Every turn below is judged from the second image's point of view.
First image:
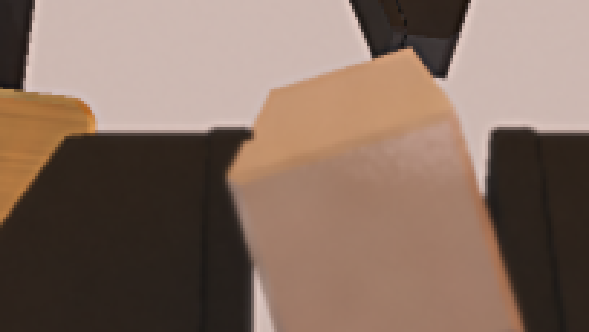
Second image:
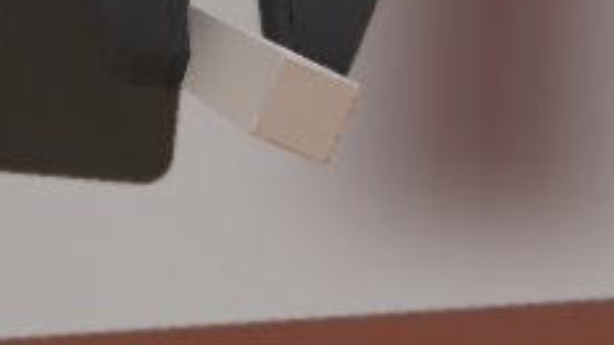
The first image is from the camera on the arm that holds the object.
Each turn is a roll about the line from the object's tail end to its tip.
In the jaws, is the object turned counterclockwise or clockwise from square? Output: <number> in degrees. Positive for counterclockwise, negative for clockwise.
-17
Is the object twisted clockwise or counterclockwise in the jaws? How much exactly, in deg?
17 degrees clockwise
